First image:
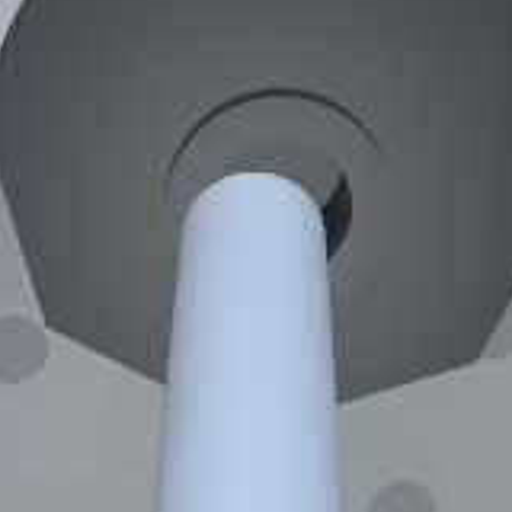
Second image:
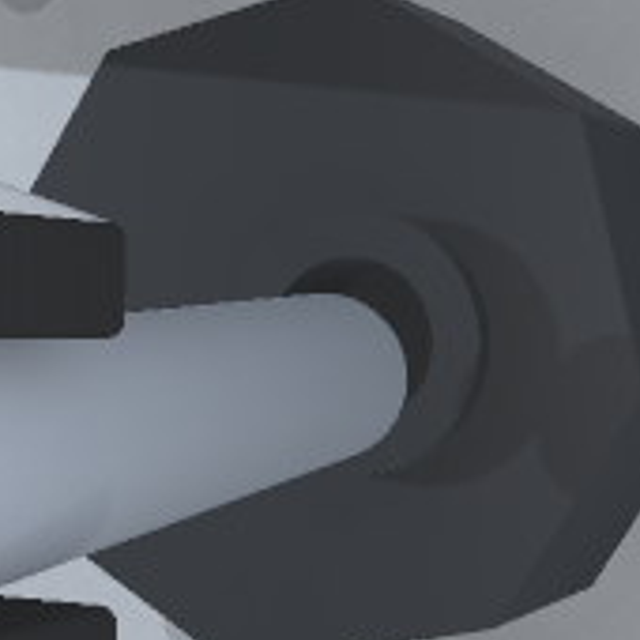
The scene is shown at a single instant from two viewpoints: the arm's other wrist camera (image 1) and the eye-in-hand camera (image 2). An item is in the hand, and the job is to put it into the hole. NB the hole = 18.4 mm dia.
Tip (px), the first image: [253, 239]
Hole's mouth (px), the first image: [279, 208]
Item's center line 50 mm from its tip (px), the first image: [249, 473]
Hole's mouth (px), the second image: [349, 341]
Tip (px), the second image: [324, 376]
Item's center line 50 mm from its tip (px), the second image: [165, 413]
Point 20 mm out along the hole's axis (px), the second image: [281, 342]
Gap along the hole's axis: 9.1 mm
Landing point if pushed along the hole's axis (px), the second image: [353, 375]
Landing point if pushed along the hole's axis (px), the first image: [251, 213]

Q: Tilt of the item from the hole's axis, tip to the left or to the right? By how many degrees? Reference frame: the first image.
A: Right, 3°

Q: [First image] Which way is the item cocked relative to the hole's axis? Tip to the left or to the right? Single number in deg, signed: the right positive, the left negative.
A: +3

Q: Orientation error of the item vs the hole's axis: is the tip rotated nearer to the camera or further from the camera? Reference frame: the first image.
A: Nearer

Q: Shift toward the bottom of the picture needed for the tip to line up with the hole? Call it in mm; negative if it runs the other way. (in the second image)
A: -3.6

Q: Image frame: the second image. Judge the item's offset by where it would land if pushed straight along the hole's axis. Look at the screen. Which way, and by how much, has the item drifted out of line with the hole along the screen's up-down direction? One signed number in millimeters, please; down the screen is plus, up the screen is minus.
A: +3.6 mm
